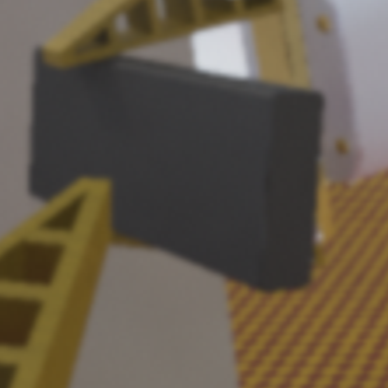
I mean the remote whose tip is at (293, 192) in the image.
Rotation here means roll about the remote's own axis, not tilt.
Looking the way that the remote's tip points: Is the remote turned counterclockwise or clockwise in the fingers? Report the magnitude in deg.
counterclockwise, 16°
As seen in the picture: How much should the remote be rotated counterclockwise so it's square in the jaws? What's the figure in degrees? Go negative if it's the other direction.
16
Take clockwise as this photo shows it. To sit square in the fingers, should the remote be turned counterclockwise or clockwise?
counterclockwise
